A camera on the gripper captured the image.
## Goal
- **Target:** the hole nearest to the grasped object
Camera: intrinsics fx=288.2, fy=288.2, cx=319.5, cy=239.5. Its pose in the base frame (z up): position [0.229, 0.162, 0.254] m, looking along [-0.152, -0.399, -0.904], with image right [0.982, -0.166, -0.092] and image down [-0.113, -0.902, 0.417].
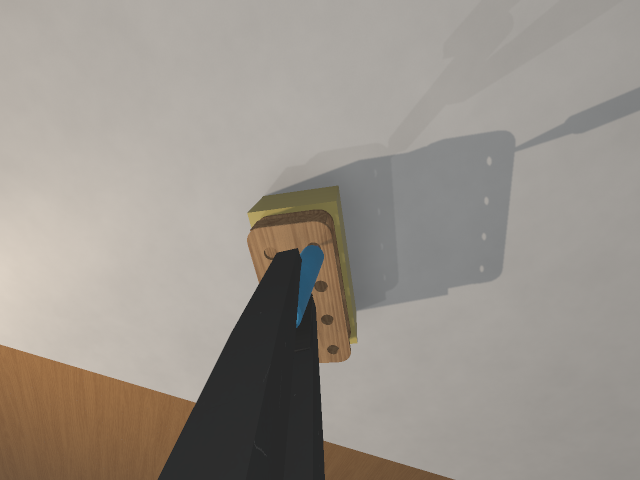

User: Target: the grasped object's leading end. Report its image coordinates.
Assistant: (317, 246)
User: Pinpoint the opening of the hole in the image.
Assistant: (313, 249)
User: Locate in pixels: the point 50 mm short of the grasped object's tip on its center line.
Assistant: (304, 271)
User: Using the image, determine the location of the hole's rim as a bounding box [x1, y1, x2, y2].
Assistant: [306, 242, 321, 255]
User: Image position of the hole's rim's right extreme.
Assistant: (320, 250)
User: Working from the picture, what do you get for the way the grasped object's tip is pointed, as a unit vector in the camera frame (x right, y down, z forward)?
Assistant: [0.12, -0.24, 0.96]
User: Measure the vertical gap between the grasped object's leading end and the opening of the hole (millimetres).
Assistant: 1.6 mm
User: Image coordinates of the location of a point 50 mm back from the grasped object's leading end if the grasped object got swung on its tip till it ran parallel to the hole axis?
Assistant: (308, 287)
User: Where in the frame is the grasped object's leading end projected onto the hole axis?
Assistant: (313, 250)
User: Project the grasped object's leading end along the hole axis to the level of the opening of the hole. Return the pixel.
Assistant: (317, 245)
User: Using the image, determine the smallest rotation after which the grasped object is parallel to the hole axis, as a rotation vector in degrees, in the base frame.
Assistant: [11, 0, 0]
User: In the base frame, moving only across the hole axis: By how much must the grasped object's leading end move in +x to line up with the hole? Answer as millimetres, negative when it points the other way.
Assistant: -3.2
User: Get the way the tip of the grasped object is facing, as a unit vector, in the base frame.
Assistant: [0.00, -0.19, -0.98]
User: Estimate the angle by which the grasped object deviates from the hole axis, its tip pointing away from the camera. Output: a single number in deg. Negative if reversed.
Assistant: +10
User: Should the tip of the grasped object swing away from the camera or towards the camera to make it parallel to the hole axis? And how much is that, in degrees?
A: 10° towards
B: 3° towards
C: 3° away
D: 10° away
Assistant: A
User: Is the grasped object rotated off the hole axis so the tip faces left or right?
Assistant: right
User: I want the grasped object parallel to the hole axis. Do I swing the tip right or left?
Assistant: left
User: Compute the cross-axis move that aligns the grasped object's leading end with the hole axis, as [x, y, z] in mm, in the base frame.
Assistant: [-3.2, -2.1, 0.0]
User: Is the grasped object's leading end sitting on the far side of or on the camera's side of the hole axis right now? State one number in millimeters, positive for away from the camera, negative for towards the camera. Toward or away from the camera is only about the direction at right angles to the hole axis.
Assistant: -3.1
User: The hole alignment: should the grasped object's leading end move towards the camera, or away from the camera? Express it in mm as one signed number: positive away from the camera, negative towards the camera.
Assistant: +3.1
